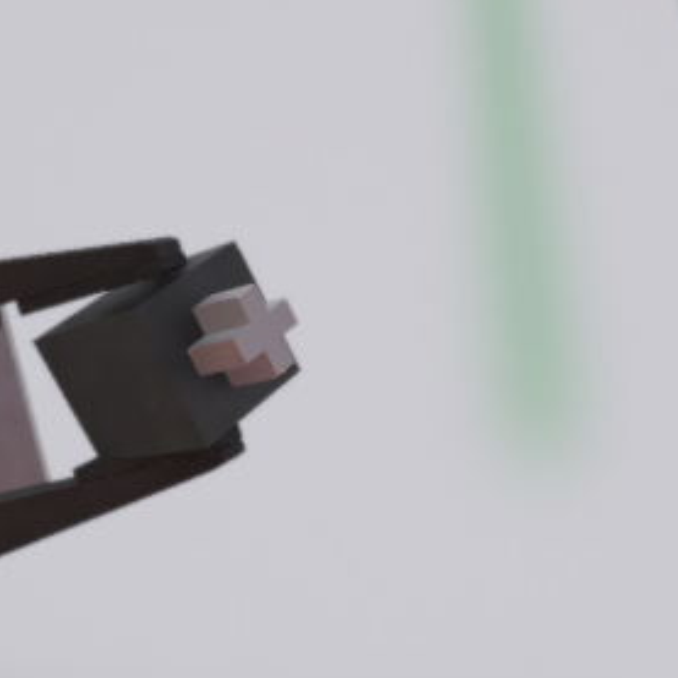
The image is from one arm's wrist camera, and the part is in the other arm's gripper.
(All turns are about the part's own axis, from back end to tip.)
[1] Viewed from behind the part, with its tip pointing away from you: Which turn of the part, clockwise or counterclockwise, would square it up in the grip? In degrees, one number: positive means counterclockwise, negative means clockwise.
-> 13
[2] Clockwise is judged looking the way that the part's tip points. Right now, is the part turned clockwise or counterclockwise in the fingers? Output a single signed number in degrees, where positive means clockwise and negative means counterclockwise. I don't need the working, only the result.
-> 13
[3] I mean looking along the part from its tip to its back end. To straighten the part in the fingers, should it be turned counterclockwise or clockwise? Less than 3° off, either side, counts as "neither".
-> Clockwise
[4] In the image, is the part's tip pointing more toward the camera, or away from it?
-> Toward
